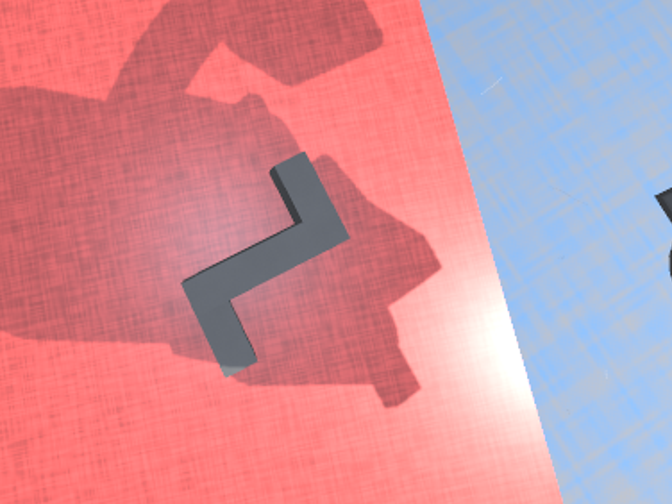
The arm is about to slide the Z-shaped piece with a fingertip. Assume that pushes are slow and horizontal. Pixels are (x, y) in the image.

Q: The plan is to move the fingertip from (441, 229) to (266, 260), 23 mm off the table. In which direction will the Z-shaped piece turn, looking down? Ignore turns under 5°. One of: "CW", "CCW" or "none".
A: CCW
